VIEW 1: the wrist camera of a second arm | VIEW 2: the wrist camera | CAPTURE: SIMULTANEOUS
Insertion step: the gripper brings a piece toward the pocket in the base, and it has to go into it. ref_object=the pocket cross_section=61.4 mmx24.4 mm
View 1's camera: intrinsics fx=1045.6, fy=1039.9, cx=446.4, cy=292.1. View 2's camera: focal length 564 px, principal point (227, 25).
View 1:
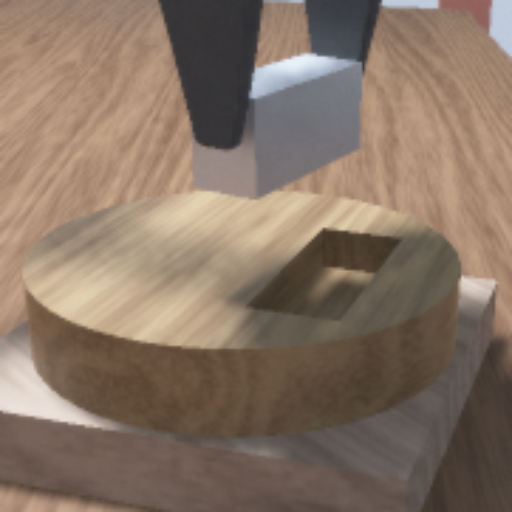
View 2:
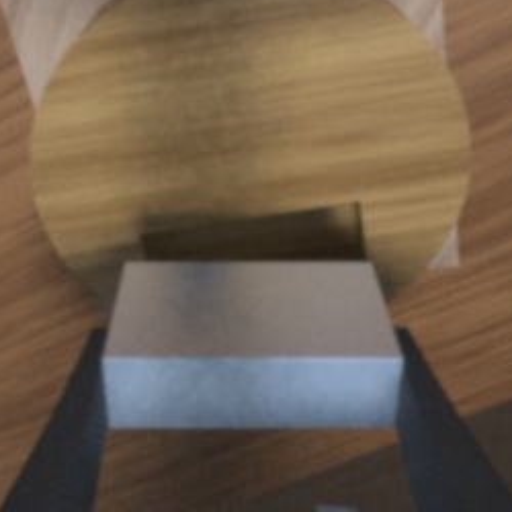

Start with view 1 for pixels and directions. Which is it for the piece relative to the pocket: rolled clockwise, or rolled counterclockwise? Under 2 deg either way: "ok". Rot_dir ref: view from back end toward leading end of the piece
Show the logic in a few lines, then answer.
Across its leading end, its midline runs from (254, 161) to (312, 172)
Matched to the pocket, that would run from (251, 163) to (314, 170)
So it's rolled about 10° clockwise
=> clockwise
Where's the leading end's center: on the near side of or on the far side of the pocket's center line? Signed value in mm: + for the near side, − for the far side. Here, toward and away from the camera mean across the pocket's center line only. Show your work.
View 1: leading end at (283, 166), pocket at (330, 269)
View 2: leading end at (247, 293), pocket at (255, 253)
Let g be the gap along the axis, d the offset away from view 1's camera, and s the offset to the right in view 1
s ≈ -12.7 mm
In view 1 it looks 26.7 mm out along the axis: 0.93 g + 0.38 d + 0.01 s = 26.7
In view 2 it looks -2.3 mm across the axis (right is positive): 0.9 d + 0.43 s = -2.3
Solving: g = 27.4 mm, d = 3.5 mm
=> -3.5
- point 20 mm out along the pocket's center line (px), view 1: (331, 199)
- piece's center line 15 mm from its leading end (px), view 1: (282, 110)
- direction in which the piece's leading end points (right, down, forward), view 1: [-0.06, 0.92, 0.39]
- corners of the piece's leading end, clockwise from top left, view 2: (125, 262), (370, 262), (364, 323), (130, 323)
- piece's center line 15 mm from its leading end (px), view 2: (250, 350)
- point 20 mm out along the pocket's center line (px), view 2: (259, 310)
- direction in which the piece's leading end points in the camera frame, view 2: [0.00, -0.32, 0.95]
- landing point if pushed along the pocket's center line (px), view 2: (244, 215)
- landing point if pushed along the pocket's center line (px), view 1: (283, 264)
